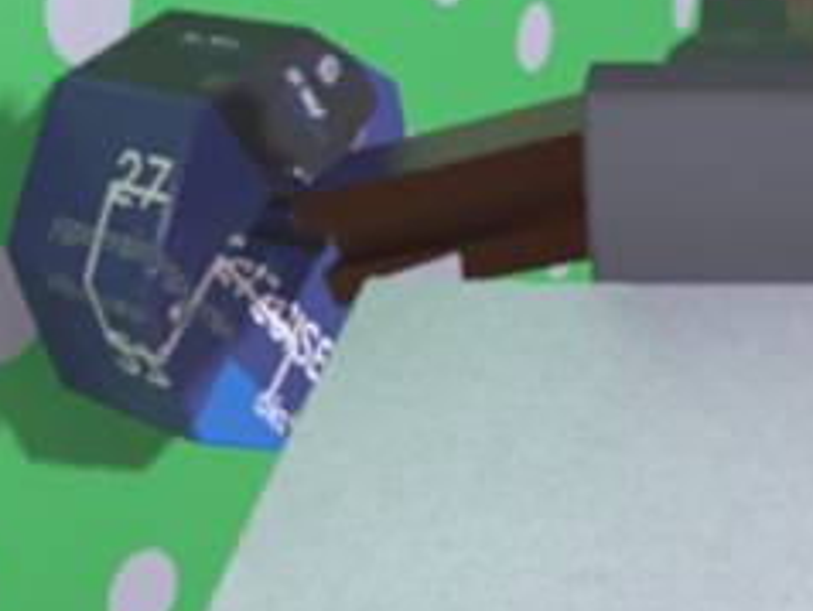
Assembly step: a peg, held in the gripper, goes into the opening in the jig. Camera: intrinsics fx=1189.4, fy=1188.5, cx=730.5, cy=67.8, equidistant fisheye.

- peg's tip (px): [338, 229]
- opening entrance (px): [289, 242]
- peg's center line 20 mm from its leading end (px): [431, 208]
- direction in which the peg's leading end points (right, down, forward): [-0.93, 0.24, 0.28]
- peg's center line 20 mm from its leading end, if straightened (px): [432, 251]
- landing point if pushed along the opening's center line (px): [280, 214]
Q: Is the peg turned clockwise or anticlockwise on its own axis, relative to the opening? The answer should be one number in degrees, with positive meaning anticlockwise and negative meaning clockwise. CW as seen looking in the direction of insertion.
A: -29
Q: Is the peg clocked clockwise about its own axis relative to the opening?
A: yes
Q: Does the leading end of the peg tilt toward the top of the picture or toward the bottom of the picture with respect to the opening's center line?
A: down
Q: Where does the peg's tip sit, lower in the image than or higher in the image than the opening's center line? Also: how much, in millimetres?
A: 4.5 mm higher
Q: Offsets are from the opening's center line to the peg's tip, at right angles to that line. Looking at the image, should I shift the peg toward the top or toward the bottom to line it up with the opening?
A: Shift it toward the bottom of the image.
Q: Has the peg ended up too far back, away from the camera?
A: No
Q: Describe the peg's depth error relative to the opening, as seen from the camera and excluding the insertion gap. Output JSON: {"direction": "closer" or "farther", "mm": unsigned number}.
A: {"direction": "closer", "mm": 4.7}
